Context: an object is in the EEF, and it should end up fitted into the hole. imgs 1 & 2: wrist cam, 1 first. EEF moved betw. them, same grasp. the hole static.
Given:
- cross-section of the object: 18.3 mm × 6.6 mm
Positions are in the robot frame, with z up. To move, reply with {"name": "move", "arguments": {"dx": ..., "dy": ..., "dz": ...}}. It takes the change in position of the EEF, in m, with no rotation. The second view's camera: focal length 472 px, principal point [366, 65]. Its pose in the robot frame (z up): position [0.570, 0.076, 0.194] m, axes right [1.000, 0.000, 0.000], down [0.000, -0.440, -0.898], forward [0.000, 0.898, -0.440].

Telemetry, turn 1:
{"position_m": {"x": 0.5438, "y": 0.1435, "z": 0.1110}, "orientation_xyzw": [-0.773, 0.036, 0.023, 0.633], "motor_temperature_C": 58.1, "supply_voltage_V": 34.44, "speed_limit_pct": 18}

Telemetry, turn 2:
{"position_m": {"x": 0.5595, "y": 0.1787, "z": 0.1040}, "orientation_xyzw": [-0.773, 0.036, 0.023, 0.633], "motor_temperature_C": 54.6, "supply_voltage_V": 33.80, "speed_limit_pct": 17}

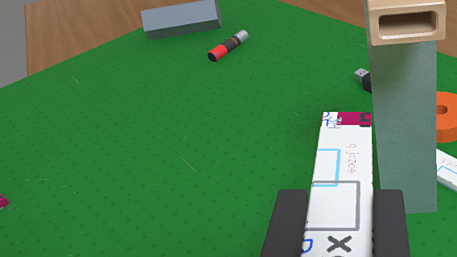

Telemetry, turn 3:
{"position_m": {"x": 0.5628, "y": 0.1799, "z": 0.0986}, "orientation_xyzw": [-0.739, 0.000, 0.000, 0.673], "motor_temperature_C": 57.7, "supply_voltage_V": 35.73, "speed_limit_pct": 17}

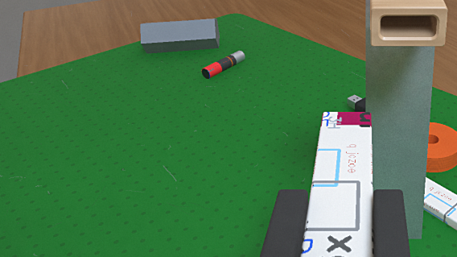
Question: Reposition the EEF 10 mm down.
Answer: {"name": "move", "arguments": {"dx": 0.0000, "dy": 0.0000, "dz": -0.0100}}
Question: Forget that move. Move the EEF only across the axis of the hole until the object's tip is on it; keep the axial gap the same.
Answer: {"name": "move", "arguments": {"dx": 0.0219, "dy": 0.0000, "dz": 0.0362}}
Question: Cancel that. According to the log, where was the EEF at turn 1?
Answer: {"x": 0.5438, "y": 0.1435, "z": 0.1110}
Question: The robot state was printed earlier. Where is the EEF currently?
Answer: {"x": 0.5628, "y": 0.1799, "z": 0.0986}
